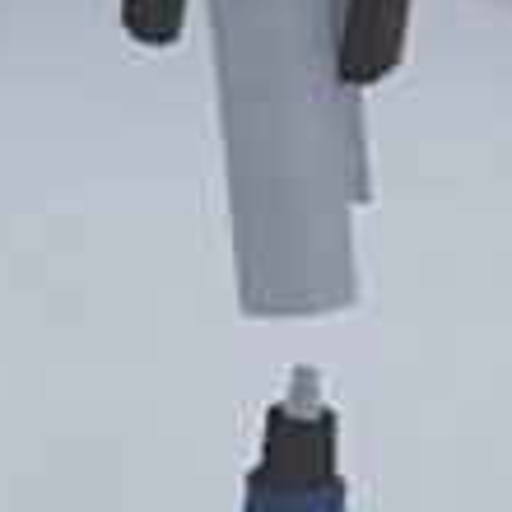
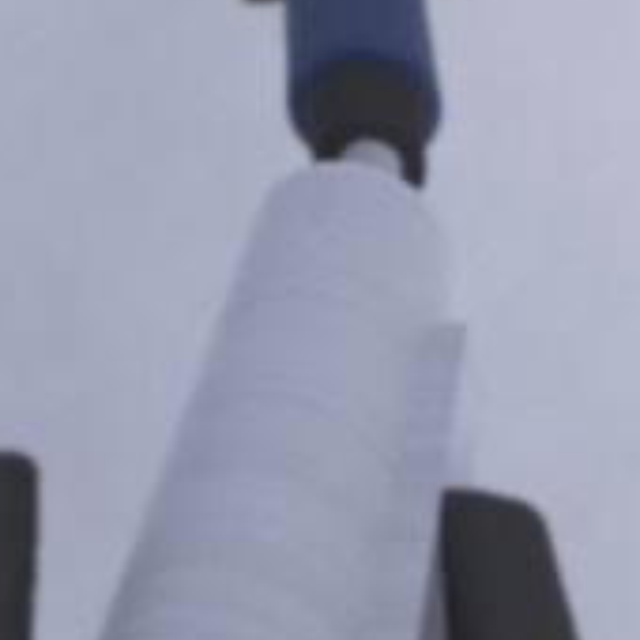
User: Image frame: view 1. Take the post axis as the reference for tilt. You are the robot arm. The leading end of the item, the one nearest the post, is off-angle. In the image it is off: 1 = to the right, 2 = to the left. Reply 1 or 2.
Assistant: 1

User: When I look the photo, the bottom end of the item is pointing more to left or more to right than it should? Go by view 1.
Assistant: right

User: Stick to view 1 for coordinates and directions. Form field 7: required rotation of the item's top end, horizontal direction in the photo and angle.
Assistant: Right, 10°

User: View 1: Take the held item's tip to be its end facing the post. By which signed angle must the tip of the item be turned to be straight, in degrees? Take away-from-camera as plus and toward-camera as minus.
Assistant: +5°

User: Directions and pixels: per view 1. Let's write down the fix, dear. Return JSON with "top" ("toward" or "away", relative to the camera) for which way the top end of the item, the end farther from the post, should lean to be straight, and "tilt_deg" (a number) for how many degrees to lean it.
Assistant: {"top": "toward", "tilt_deg": 5}

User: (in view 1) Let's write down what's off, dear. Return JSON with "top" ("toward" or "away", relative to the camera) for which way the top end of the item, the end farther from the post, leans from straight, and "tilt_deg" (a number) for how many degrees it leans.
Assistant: {"top": "away", "tilt_deg": 5}

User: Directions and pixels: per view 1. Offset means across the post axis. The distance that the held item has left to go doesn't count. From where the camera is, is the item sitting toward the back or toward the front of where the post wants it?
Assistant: back

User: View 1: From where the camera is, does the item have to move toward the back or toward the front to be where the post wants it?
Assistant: front

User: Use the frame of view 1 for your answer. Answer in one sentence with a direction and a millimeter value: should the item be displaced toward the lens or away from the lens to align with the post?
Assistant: It should be displaced 2 mm toward the lens.

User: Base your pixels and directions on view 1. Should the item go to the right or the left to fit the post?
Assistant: It should go to the right.
